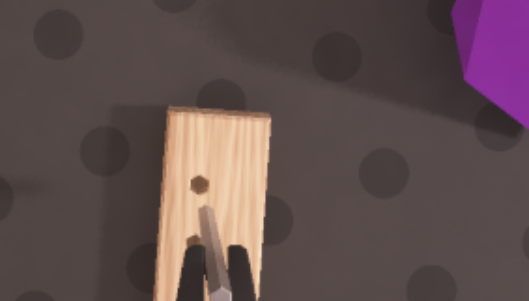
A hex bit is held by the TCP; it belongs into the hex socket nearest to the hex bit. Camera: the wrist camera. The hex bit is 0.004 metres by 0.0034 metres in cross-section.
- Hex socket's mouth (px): [198, 185]
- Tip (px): [205, 212]
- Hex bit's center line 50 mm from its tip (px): [214, 263]
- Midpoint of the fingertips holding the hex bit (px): [216, 253]
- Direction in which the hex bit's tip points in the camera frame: [-0.04, 0.10, 0.99]
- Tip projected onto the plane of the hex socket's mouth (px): [206, 196]
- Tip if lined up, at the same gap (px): [198, 201]

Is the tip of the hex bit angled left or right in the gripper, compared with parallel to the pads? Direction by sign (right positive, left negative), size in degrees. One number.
-2

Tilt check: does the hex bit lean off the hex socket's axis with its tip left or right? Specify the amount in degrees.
Left, 2°

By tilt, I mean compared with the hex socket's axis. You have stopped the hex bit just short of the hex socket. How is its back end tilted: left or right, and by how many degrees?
Right, 2°

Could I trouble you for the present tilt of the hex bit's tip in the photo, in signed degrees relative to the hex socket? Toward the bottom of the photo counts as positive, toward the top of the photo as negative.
+4°

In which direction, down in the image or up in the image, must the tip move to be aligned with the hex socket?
Up

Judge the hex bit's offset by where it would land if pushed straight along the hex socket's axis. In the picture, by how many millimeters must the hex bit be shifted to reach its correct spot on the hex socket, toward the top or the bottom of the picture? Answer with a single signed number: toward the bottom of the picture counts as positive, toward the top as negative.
-3 mm
